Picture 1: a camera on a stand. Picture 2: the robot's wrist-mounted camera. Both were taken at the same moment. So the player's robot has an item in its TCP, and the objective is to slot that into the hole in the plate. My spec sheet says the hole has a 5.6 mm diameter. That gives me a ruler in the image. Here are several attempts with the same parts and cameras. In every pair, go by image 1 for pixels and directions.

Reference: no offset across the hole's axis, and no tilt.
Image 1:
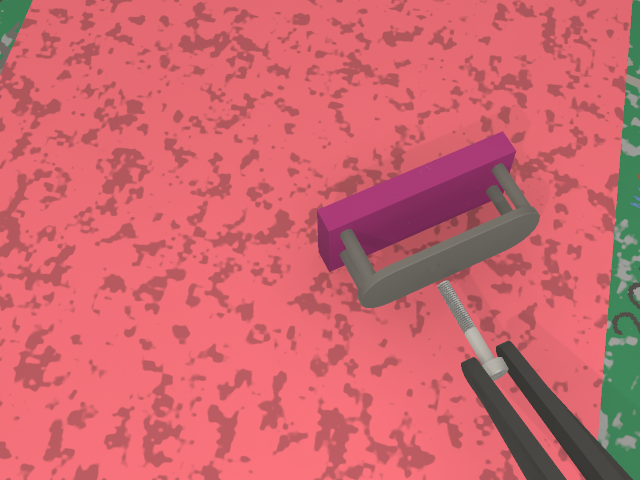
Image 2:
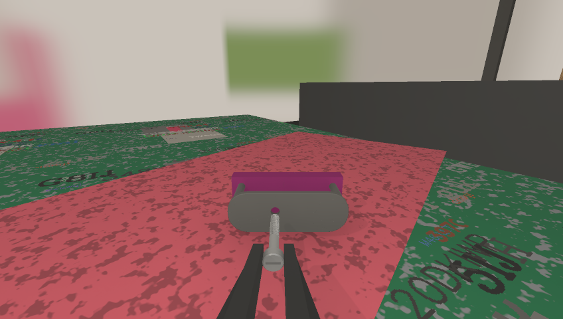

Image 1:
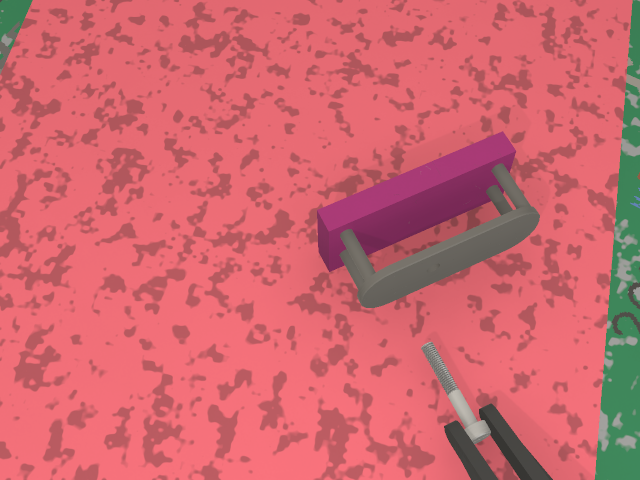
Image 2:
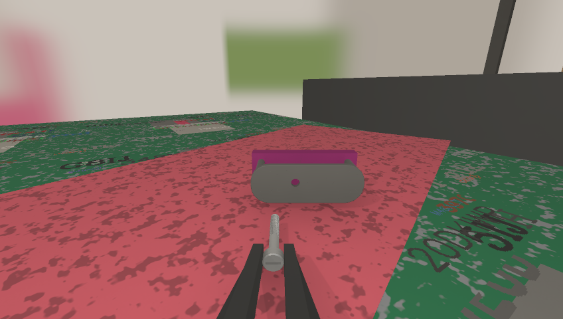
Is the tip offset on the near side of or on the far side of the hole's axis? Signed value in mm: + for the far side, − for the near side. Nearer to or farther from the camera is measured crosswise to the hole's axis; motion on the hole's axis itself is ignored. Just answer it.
9.1
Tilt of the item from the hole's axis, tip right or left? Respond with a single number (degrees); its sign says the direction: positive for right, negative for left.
0
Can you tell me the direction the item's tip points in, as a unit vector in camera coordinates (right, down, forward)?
[-0.43, -0.80, 0.42]
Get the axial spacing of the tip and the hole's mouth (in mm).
21.0 mm

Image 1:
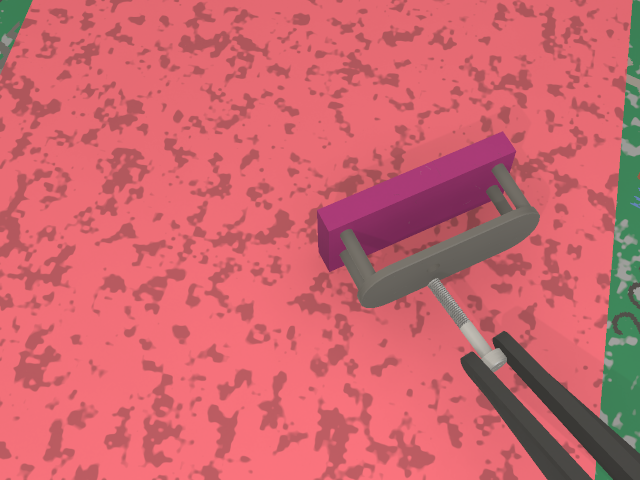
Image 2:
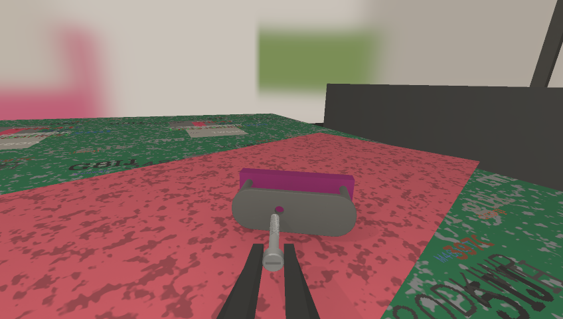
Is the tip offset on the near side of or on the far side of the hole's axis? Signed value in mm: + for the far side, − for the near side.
1.9
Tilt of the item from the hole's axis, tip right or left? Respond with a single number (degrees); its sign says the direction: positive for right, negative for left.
-6
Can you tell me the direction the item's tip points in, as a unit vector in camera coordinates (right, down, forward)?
[-0.53, -0.75, 0.39]
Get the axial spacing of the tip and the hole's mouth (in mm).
3.8 mm

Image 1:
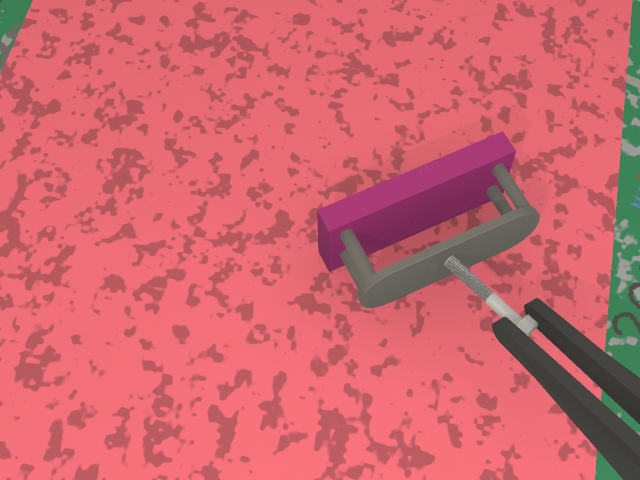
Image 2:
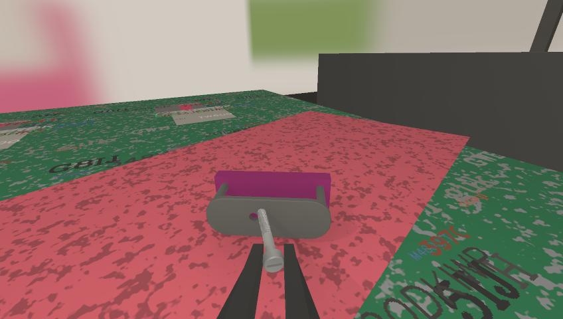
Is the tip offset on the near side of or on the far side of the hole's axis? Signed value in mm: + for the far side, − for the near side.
-2.9
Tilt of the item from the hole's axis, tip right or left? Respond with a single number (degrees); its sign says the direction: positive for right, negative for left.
-16
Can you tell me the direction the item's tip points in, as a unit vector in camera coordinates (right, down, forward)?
[-0.68, -0.66, 0.32]
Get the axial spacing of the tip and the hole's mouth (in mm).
1.3 mm

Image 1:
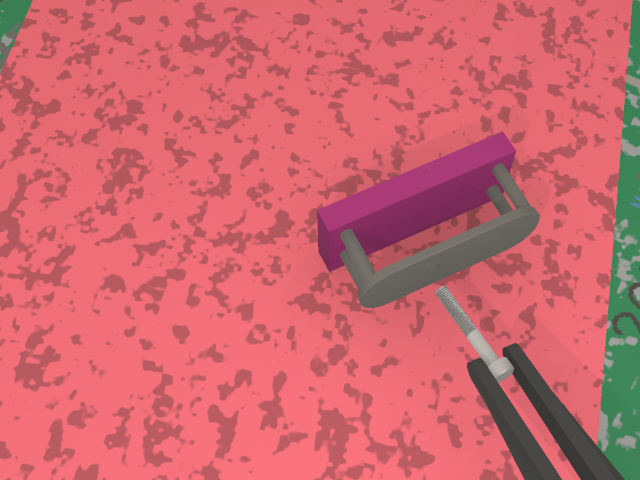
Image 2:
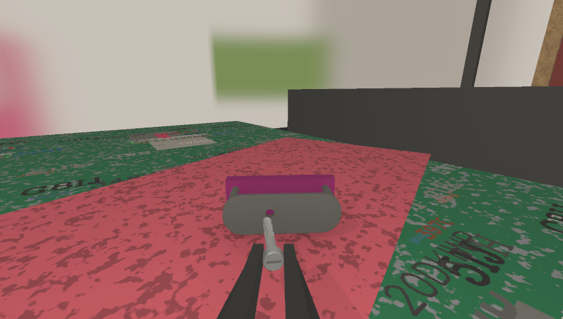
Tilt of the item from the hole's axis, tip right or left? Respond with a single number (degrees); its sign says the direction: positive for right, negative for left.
-5
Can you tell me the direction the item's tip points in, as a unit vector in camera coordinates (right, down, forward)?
[-0.50, -0.74, 0.44]
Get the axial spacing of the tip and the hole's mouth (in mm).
8.6 mm

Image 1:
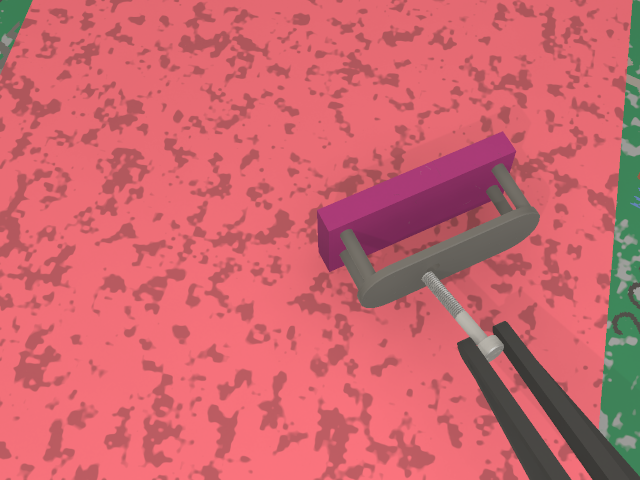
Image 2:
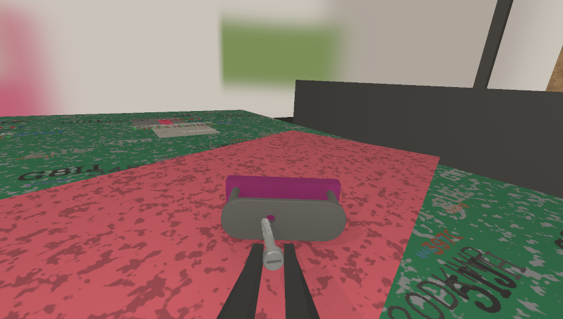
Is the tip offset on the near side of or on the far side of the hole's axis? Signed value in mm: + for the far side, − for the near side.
0.2
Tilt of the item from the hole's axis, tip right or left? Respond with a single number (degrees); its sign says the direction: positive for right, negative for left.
-9
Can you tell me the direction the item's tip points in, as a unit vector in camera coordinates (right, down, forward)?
[-0.55, -0.68, 0.49]
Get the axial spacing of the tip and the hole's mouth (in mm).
1.2 mm
